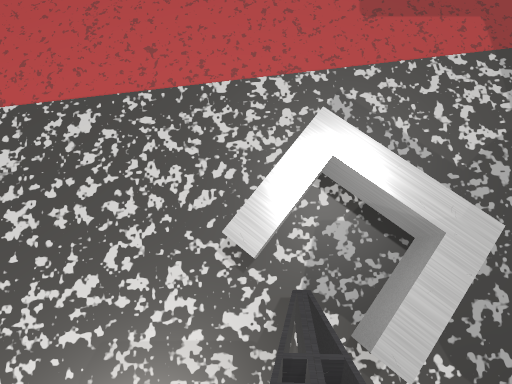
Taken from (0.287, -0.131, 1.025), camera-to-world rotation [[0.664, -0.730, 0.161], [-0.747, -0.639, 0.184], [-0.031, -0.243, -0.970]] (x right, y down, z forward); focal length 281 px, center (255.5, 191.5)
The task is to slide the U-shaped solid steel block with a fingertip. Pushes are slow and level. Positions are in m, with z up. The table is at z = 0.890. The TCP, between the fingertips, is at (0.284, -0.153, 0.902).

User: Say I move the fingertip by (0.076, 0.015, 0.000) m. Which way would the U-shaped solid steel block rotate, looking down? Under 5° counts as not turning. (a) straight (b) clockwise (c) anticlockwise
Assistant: b

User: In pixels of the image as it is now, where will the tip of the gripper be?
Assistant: (381, 149)

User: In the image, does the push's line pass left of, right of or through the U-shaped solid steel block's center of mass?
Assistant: Left of it
